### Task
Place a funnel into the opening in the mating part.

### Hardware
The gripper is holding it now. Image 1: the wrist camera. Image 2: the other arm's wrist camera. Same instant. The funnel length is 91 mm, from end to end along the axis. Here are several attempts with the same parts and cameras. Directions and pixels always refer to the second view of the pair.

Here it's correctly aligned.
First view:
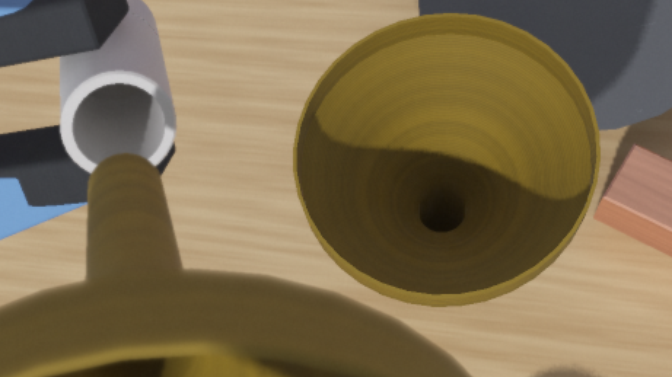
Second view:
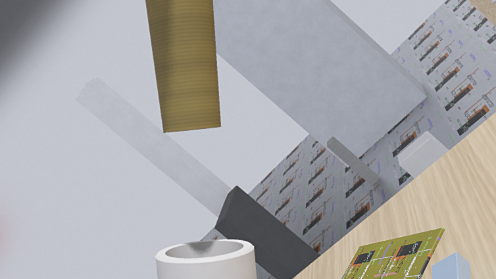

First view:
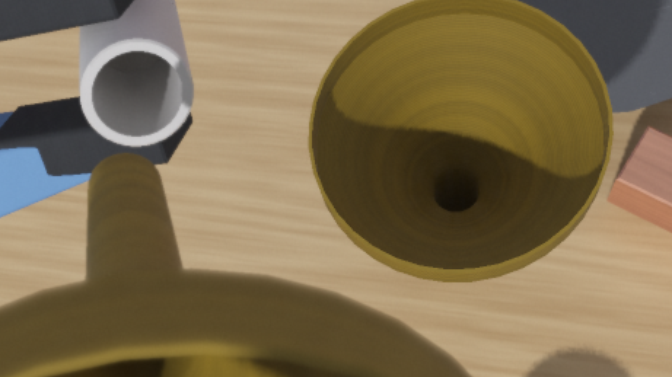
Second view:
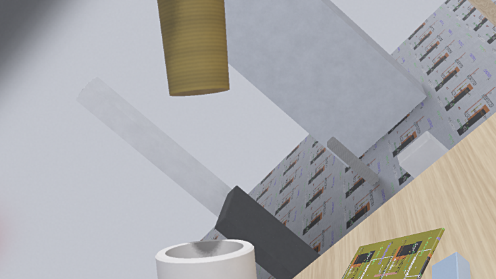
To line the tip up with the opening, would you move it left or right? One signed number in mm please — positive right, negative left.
-2
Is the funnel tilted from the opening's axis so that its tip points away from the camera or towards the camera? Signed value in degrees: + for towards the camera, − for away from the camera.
1
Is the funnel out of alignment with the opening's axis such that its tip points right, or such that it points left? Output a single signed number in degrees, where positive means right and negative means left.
0
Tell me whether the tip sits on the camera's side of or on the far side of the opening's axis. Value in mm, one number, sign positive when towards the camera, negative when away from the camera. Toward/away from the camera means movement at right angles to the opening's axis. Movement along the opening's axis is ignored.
4
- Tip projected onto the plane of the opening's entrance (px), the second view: (215, 252)
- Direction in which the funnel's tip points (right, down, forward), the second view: [0.10, 0.99, 0.08]

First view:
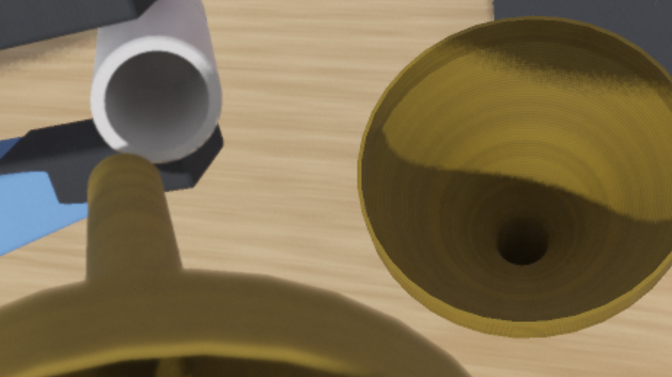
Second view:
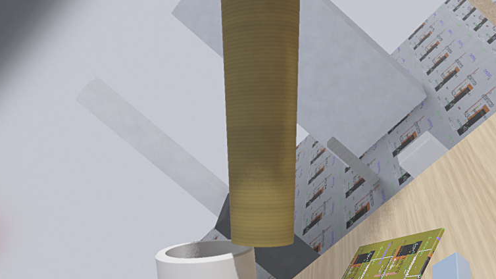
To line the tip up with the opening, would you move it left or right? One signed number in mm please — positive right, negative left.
-10
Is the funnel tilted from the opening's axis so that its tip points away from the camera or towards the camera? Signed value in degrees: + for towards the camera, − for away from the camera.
2
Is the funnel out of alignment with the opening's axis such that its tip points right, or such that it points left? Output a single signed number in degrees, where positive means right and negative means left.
-5
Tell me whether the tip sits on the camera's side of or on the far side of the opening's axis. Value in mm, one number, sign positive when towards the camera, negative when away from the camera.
7
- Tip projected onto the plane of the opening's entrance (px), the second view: (263, 252)
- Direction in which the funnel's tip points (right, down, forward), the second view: [0.02, 1.00, 0.07]

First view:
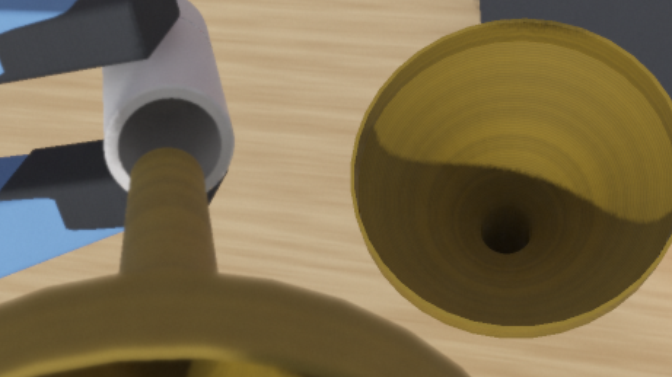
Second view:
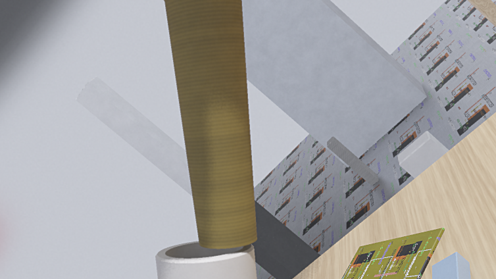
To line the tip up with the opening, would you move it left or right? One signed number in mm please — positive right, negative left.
-4
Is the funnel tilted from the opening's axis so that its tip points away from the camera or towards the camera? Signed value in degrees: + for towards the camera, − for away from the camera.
-3
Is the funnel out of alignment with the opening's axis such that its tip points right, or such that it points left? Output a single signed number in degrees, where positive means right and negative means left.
0
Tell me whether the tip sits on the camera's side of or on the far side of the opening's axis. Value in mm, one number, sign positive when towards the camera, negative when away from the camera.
2
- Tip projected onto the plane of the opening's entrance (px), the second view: (228, 248)
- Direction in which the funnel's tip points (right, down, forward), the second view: [0.11, 0.98, 0.14]
